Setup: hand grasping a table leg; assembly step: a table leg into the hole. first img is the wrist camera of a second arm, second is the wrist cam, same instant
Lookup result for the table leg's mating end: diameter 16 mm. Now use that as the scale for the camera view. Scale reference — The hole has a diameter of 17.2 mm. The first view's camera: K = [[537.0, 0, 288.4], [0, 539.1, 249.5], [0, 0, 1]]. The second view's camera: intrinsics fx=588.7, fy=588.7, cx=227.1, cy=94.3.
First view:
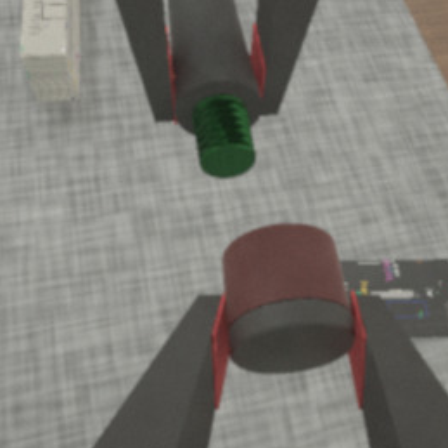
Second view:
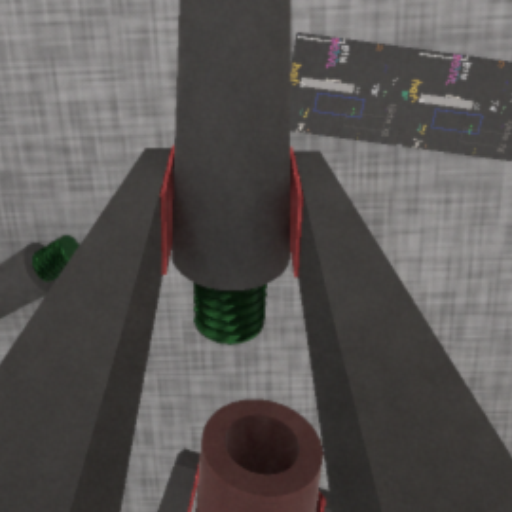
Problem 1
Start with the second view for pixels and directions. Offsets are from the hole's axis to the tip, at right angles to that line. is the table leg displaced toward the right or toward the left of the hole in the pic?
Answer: toward the left

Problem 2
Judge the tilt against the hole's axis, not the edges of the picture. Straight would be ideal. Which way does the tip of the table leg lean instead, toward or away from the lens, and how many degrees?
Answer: Away from the lens, 7°

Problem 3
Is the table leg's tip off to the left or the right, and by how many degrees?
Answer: The right, 3°

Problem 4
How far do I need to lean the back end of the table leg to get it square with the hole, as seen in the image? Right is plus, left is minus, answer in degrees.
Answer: 3°

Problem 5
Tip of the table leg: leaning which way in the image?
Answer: Right
